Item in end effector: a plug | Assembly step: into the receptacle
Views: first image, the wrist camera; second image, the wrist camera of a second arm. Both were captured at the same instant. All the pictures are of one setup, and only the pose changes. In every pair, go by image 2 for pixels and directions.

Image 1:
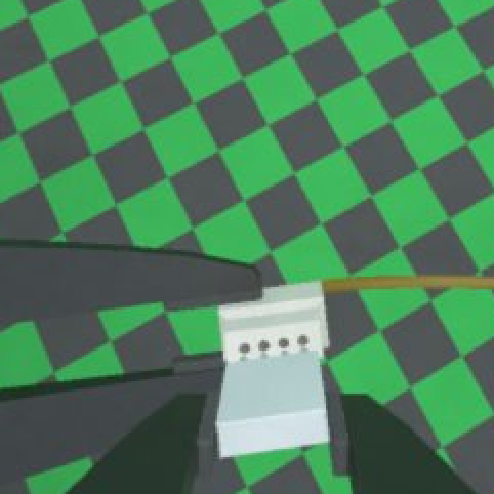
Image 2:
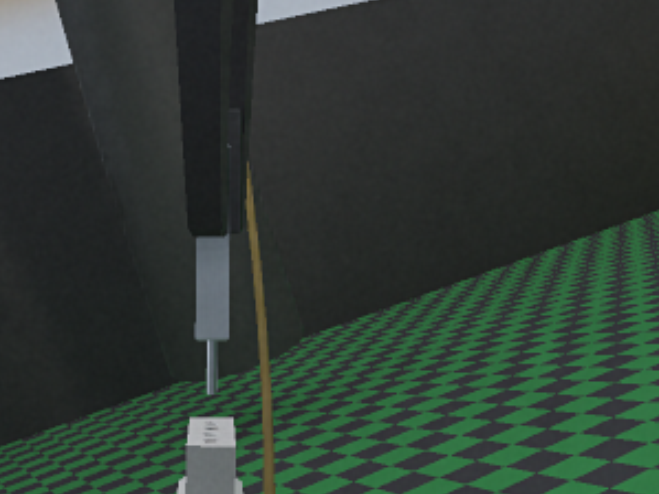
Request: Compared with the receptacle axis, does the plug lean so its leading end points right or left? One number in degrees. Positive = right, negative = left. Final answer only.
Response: 0
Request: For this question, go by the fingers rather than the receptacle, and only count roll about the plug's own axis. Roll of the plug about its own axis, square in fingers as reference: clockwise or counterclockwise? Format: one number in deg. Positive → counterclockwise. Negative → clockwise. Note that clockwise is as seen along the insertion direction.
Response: 8
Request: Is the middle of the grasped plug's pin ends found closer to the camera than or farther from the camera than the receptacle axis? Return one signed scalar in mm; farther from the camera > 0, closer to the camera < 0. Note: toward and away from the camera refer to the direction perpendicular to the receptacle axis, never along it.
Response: 0.1
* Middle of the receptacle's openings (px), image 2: (211, 431)

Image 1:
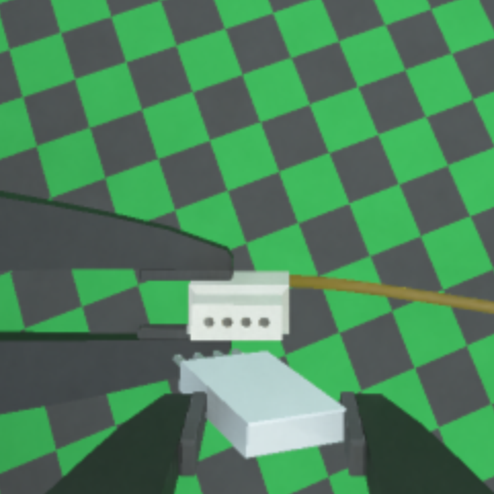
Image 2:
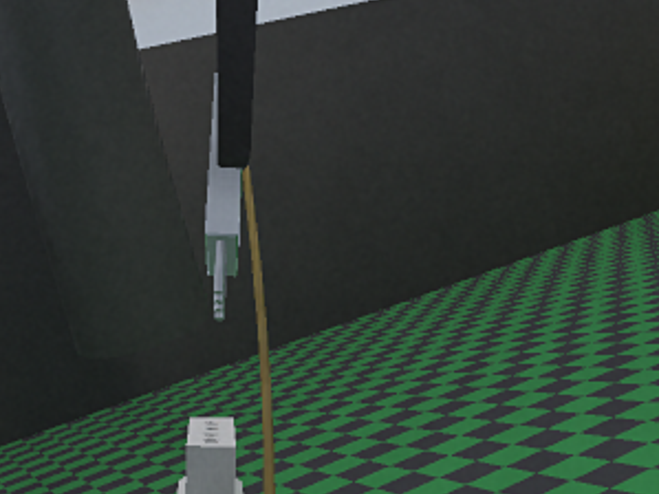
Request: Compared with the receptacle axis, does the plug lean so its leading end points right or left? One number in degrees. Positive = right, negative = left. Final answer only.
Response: -2
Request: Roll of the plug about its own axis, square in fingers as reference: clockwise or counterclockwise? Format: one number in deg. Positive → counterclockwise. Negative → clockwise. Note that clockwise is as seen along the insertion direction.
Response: -2
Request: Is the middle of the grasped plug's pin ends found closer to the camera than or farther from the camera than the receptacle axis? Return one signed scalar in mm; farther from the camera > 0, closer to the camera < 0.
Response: -4.2
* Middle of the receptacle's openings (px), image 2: (211, 431)

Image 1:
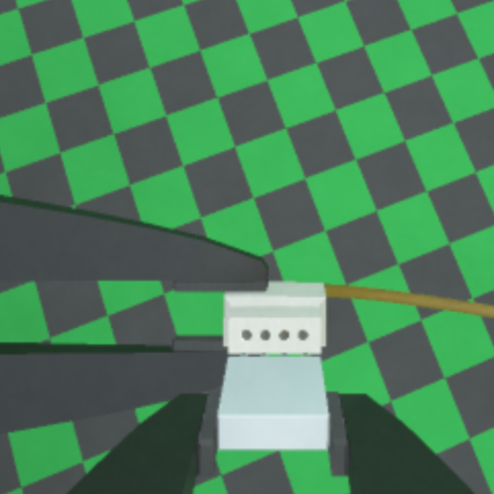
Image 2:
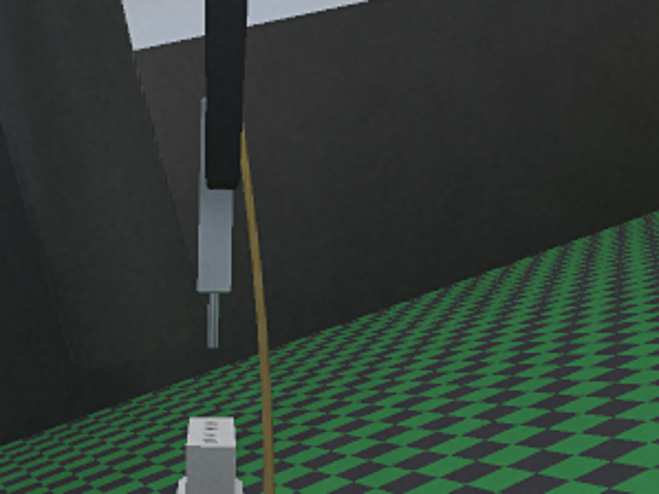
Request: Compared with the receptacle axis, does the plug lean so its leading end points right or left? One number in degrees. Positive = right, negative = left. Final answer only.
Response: 0
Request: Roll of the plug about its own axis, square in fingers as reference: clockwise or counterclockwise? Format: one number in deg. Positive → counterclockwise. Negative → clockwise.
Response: 0
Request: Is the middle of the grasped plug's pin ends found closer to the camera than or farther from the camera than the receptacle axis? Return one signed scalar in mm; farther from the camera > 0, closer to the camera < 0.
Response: 0.0
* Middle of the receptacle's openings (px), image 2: (211, 431)

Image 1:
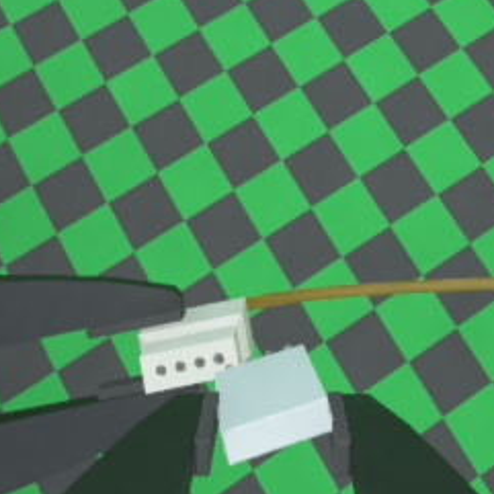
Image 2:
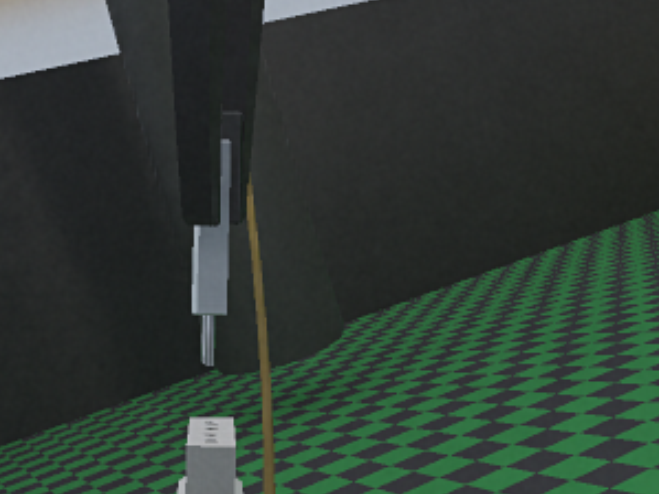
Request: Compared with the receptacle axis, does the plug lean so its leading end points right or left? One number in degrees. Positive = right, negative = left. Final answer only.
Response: 0
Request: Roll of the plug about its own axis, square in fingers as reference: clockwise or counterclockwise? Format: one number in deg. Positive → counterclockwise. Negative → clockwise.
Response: 16
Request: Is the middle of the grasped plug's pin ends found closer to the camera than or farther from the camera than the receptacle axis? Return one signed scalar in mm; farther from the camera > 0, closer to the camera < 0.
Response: 12.9
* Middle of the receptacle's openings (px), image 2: (211, 431)

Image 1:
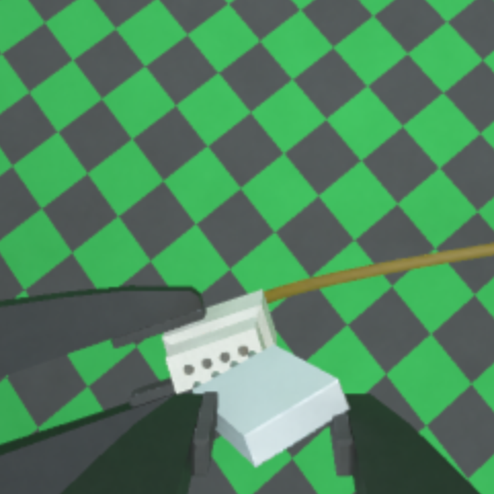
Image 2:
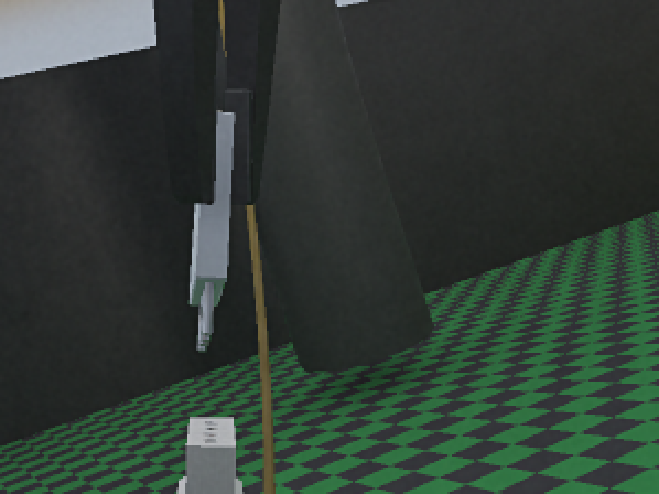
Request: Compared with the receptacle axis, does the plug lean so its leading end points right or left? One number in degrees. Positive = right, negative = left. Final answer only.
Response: -2
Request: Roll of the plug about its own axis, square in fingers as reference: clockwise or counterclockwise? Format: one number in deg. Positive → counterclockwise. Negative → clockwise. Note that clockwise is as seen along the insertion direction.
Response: 24
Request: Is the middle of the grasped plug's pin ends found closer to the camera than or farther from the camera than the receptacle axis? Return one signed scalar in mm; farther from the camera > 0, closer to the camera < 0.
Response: 2.8
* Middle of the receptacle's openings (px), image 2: (211, 431)
